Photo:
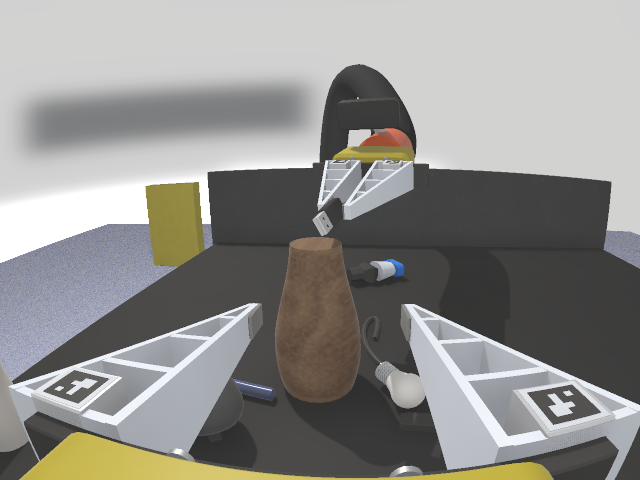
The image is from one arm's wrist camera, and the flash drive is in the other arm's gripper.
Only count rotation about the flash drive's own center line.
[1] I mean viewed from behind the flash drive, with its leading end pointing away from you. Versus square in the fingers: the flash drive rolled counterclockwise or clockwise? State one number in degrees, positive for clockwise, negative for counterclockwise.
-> 26

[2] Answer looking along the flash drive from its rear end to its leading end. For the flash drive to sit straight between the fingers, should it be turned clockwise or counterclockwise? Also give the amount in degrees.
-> 26° counterclockwise
